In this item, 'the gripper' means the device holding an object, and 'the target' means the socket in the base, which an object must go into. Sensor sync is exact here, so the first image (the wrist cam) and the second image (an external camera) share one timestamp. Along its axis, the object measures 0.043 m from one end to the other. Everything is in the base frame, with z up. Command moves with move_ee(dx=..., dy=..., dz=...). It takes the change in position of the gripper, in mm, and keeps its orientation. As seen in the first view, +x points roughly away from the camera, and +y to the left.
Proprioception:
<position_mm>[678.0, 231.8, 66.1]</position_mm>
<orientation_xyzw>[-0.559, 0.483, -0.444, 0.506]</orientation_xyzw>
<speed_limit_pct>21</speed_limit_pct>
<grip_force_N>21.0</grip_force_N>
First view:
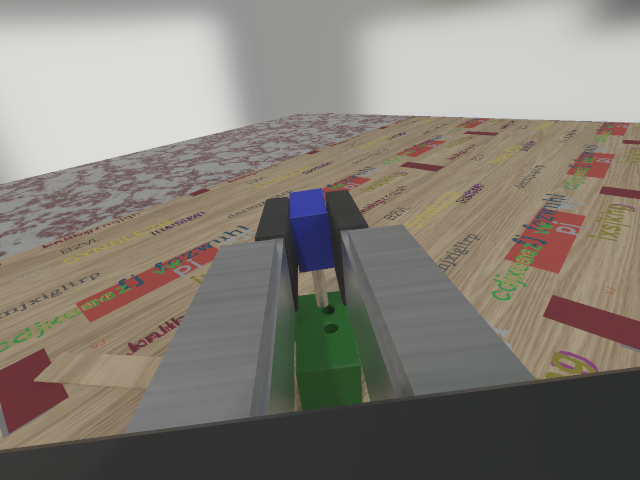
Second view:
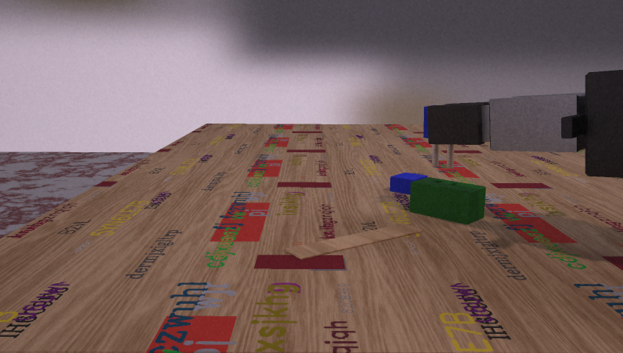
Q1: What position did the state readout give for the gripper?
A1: [678.0, 231.8, 66.1]
